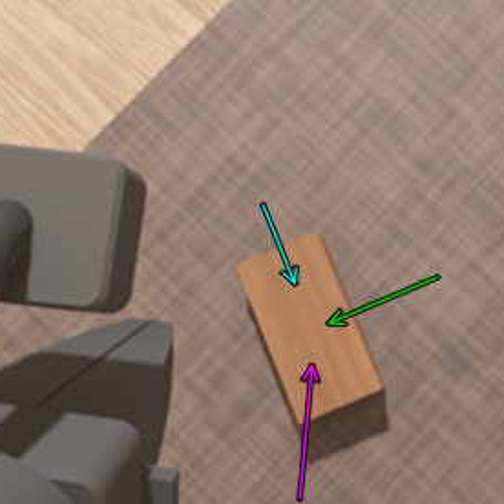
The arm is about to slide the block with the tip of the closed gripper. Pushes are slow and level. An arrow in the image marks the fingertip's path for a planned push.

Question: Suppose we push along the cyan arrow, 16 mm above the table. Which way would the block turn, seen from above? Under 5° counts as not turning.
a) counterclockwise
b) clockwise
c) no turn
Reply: c
